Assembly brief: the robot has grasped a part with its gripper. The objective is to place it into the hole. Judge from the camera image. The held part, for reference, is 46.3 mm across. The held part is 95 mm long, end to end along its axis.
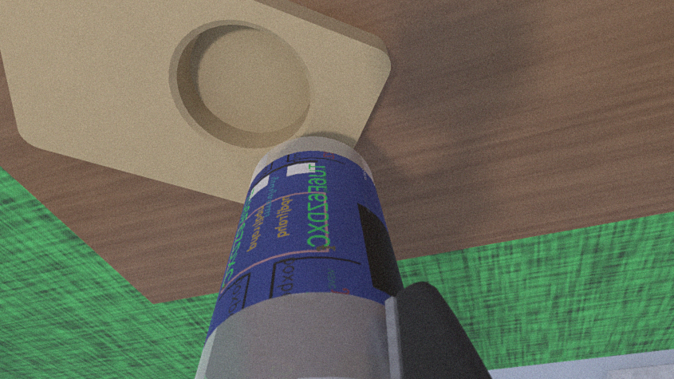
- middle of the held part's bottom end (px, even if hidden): (313, 188)
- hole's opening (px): (243, 96)
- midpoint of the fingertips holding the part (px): (320, 349)
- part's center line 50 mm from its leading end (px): (313, 298)
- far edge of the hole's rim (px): (232, 148)
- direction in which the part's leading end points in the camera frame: [-0.07, -0.50, 0.86]
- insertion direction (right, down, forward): [0.02, -0.59, 0.81]
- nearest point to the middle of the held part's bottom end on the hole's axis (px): (232, 114)
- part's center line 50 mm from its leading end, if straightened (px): (297, 310)
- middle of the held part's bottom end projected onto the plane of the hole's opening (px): (315, 166)

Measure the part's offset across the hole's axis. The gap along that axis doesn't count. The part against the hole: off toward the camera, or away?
away

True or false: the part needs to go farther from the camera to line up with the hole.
False

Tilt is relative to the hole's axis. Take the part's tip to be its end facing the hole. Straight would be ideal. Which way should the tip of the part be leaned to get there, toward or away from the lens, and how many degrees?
Toward the lens, 7°

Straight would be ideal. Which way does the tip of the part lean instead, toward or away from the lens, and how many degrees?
Away from the lens, 7°
